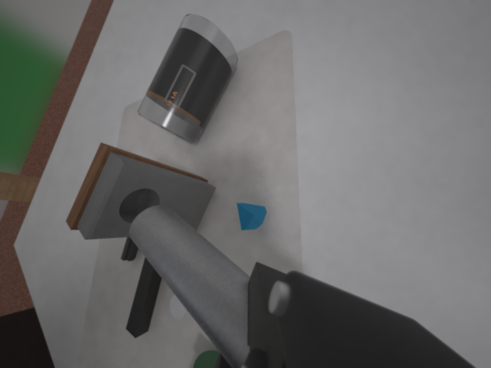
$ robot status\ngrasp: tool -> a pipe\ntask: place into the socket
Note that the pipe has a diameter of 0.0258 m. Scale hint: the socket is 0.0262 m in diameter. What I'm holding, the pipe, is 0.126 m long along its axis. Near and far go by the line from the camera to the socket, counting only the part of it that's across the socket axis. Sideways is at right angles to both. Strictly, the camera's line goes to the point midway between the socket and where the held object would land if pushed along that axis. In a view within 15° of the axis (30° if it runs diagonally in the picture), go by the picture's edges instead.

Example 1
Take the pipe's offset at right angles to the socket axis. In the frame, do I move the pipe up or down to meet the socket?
up
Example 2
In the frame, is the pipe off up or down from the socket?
down
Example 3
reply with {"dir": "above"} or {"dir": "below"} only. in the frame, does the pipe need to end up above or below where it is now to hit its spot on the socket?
{"dir": "above"}
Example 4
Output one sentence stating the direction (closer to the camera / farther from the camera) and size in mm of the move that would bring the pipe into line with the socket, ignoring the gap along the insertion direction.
Move it 3.4 mm farther from the camera.
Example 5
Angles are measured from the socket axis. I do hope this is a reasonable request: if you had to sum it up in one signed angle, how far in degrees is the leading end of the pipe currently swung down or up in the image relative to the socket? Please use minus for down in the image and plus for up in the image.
+2°
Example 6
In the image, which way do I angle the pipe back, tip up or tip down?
Tip down
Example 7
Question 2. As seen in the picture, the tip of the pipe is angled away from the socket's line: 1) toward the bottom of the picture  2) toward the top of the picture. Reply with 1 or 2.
2
